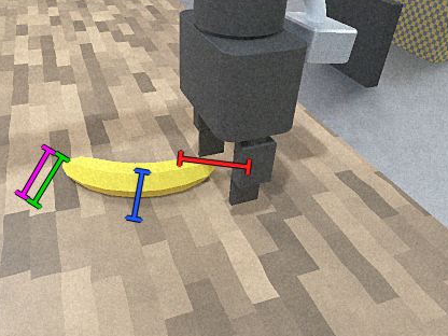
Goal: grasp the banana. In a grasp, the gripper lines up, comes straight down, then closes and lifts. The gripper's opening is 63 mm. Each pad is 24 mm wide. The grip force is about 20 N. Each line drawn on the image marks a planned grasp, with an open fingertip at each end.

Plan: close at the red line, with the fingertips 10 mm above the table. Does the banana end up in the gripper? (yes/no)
no
